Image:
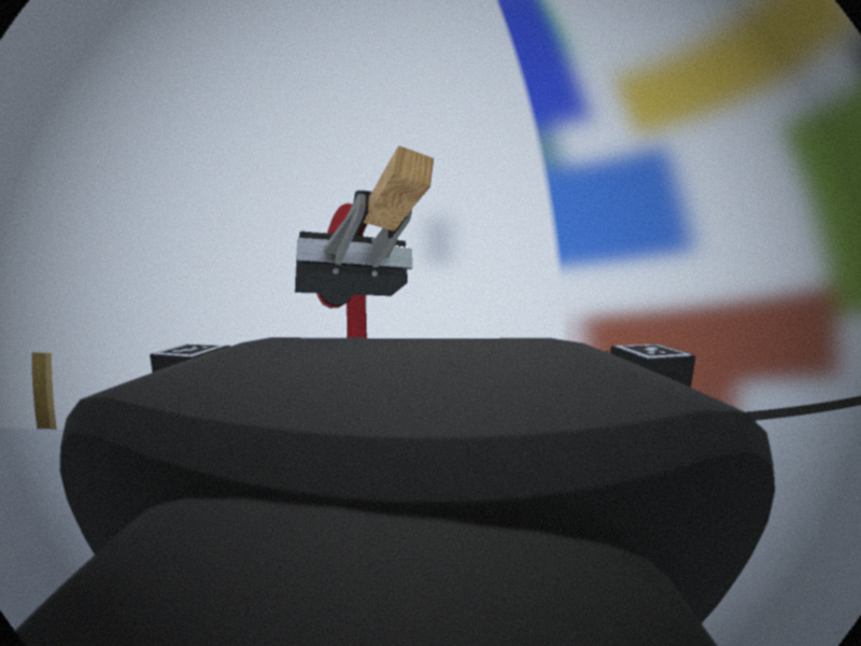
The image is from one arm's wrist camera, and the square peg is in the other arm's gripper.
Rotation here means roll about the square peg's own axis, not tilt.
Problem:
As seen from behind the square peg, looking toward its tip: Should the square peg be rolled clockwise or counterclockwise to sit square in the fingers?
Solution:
clockwise
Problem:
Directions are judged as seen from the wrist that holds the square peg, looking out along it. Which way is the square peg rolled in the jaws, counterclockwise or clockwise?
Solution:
counterclockwise
